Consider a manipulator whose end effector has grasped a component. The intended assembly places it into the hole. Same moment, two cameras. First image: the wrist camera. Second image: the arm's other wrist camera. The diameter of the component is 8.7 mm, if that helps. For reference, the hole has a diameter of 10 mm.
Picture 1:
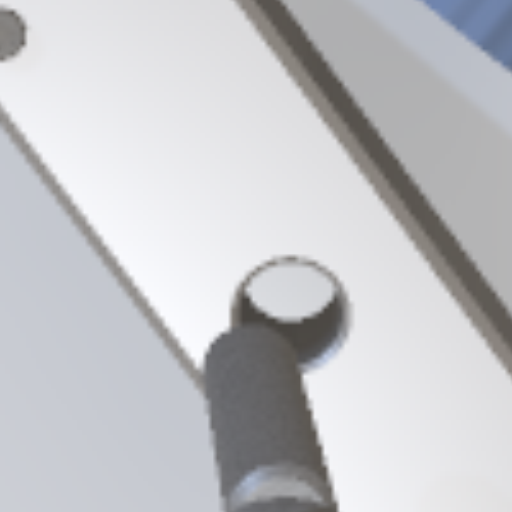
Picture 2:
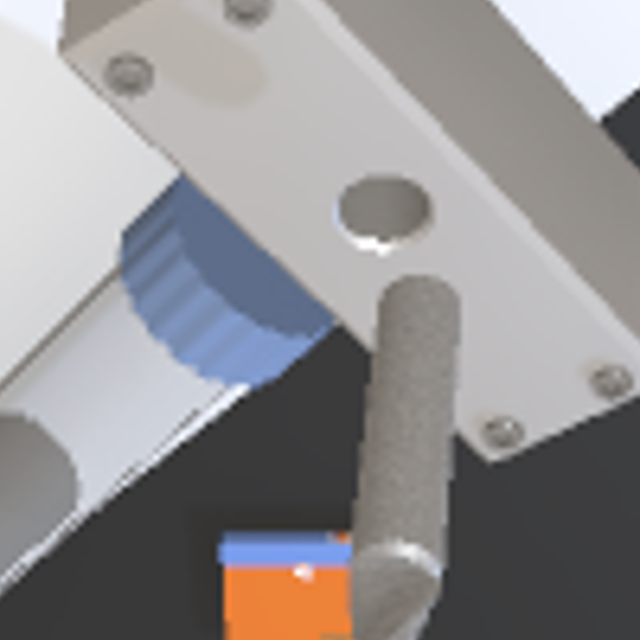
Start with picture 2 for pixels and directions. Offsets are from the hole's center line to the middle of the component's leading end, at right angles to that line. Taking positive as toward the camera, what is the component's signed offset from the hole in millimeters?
+1.5 mm
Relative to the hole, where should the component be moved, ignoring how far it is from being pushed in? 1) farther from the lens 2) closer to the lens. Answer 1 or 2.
1
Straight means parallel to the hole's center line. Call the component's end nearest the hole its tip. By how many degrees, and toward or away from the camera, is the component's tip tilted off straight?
5 degrees, away from the camera.
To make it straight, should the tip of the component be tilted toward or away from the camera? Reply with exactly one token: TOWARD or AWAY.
TOWARD
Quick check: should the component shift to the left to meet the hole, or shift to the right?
It should shift to the left.
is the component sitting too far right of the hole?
yes
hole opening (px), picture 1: (290, 316)
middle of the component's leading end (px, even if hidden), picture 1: (249, 367)
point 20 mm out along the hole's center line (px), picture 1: (290, 362)
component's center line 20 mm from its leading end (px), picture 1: (265, 439)
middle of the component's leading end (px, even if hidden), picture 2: (420, 301)
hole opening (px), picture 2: (383, 213)
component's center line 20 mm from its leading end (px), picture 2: (408, 434)
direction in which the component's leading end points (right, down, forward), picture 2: [0.09, -0.68, 0.73]
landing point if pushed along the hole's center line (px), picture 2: (417, 203)
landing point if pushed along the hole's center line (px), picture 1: (252, 332)
